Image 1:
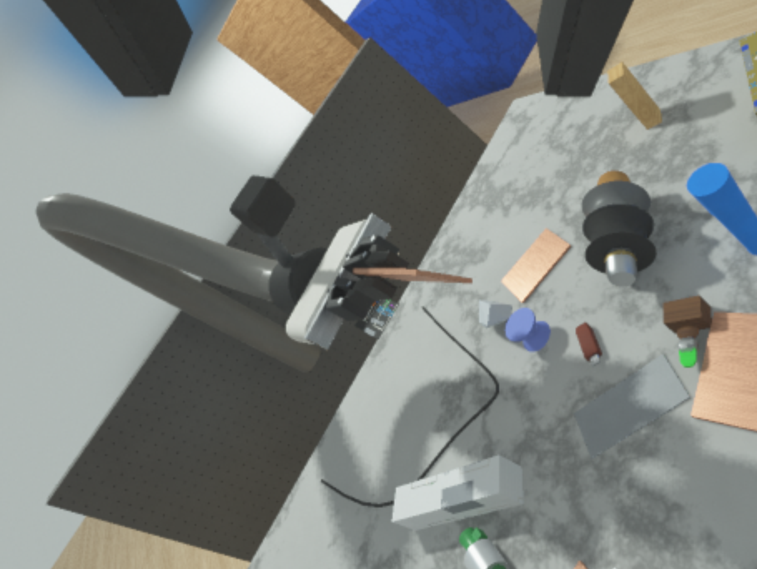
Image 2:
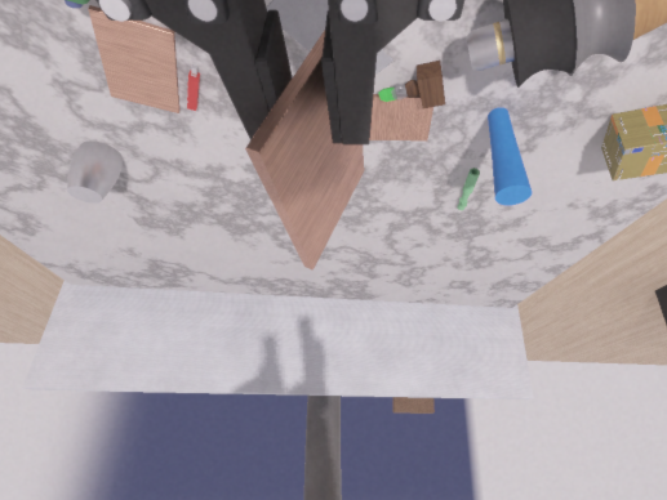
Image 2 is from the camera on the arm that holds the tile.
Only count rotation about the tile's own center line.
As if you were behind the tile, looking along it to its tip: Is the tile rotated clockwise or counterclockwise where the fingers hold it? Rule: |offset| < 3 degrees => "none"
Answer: Clockwise

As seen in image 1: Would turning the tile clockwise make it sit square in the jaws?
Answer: Yes

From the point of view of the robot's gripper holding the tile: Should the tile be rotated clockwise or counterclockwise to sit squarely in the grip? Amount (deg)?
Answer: Counterclockwise, 23 degrees

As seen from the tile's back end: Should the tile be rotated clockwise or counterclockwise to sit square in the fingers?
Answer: Counterclockwise
